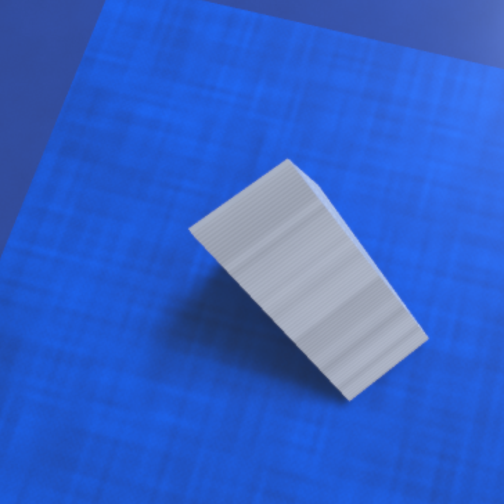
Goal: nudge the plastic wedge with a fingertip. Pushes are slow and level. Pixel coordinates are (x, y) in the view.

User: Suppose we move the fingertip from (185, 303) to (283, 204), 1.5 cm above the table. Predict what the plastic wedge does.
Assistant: It slides, and turns clockwise by about 40° (seen from above).
